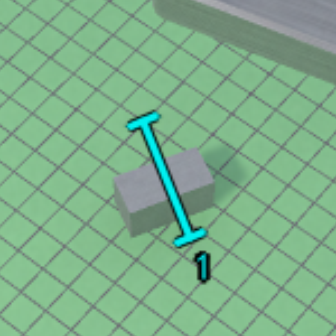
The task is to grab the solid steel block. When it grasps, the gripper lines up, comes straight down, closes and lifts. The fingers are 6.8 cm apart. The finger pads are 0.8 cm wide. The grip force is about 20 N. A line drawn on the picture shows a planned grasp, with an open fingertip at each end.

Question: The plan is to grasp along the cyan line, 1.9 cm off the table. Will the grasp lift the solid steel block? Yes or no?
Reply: Yes
